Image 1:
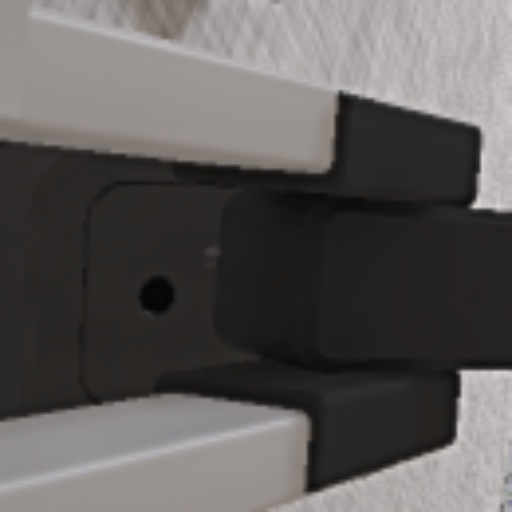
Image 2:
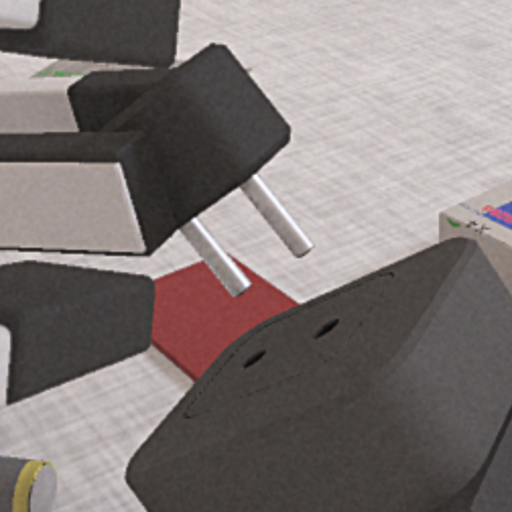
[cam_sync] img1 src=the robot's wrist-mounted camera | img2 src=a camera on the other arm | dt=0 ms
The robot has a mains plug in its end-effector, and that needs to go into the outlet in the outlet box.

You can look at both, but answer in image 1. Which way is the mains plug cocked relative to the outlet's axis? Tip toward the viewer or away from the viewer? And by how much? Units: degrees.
Away, 5.6°
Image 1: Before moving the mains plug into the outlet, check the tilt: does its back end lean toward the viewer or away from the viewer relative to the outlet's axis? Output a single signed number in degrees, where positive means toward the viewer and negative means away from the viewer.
5.6
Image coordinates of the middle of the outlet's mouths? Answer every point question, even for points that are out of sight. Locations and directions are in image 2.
(289, 344)
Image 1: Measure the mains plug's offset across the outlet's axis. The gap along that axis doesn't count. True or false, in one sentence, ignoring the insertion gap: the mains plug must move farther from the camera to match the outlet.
False, it must not move farther from the camera.
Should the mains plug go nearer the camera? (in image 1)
Yes
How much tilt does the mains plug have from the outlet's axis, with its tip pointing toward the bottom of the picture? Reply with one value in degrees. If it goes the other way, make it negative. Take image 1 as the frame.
-0.9
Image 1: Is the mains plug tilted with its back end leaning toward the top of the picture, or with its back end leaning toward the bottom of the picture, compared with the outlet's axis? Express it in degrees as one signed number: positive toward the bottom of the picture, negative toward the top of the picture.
0.9
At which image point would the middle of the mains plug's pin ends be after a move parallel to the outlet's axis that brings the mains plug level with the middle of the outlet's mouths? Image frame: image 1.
(230, 254)
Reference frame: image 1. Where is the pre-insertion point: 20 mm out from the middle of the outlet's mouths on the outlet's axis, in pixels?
(295, 308)
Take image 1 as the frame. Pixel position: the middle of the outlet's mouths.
(217, 294)
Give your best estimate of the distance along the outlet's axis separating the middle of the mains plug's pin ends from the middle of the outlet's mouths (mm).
12.3 mm
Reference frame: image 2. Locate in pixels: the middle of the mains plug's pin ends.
(274, 272)
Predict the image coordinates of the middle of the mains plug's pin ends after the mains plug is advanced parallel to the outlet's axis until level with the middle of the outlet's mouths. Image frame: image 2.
(309, 324)
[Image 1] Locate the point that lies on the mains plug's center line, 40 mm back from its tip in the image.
(438, 288)
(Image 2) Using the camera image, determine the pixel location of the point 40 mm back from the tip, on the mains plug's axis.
(142, 108)
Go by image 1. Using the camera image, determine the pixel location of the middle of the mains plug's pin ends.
(277, 261)
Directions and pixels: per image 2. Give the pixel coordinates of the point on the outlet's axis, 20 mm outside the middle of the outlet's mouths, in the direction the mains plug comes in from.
(230, 258)
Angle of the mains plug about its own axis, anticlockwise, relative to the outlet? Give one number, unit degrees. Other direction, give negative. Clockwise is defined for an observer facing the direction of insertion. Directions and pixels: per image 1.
-2.5
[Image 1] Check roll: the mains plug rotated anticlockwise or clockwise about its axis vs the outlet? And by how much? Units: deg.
Clockwise, 2.5°
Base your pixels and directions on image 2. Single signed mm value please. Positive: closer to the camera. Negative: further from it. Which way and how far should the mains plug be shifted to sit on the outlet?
3.4
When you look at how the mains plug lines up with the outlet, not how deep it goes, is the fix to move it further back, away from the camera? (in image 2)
No
